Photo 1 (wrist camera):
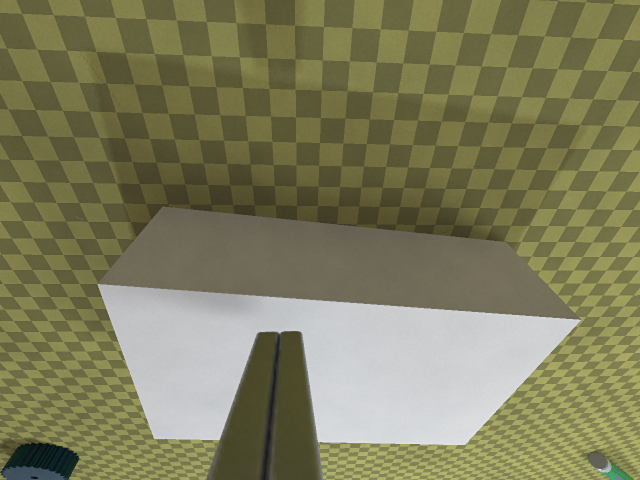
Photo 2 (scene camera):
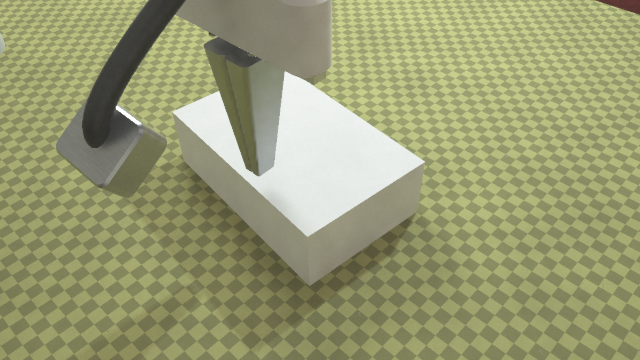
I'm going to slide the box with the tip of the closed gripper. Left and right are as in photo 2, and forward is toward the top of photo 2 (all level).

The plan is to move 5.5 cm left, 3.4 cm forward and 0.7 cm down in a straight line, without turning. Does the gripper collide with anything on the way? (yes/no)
no
